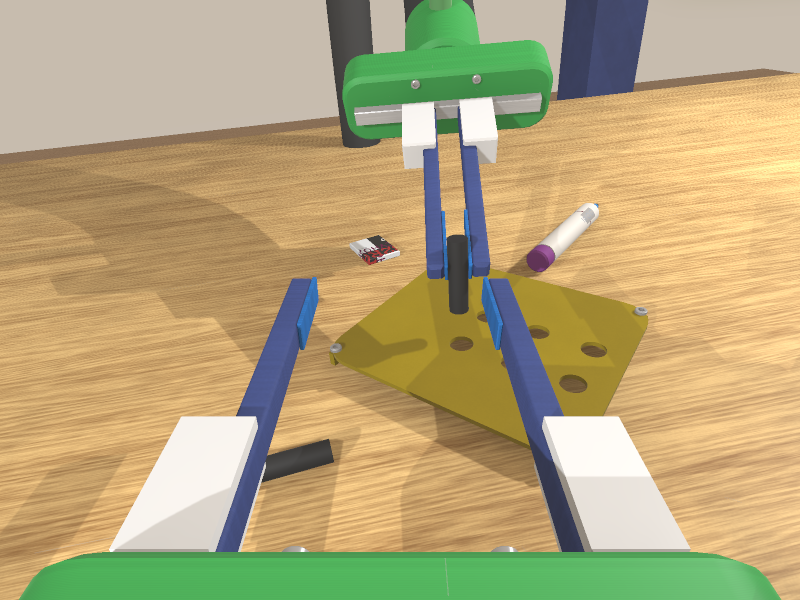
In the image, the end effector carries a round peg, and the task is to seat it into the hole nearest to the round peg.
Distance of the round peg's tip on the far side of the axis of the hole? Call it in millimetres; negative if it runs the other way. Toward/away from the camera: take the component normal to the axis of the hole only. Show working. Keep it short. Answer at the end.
Bottom at (459, 309), hole at (461, 343)
Gap along the axis ≈ 15.5 mm
Pushed straight in, it lands at (459, 335)
Its miss has a component of 8.3 px away from the camera
Scale that way ≈ 1.23 px/mm
Offset = 8.3 / 1.23 = 6.7 mm
So: +6.7
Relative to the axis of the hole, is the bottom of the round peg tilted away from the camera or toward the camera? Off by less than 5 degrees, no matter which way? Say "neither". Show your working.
Bottom at (459, 309)
30 mm back along its center line: (457, 252)
If it were straight, that would be at (458, 253)
The difference has a component of 0.7 px away from the camera
At about 1.02 px/mm, that's 0.7 / 1.02 = 0.7 mm
Its tail end leans asin(0.7 / 30) = 1° that way, so its bottom points toward the camera
So: neither
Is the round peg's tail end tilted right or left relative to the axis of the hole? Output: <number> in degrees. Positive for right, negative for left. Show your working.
Bottom at (459, 309)
30 mm back along its center line: (457, 252)
If it were straight, that would be at (458, 253)
The difference has a component of 1.0 px left
At about 2.24 px/mm, that's 1.0 / 2.24 = 0.4 mm
Its tail end leans asin(0.4 / 30) = 1° that way, so its bottom points right
So: -1
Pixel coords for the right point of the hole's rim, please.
(473, 343)
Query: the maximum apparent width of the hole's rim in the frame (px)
24 px
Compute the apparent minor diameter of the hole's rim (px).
15 px
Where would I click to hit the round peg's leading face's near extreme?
(459, 314)
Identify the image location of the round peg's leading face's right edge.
(468, 309)
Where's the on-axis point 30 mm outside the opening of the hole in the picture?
(461, 290)
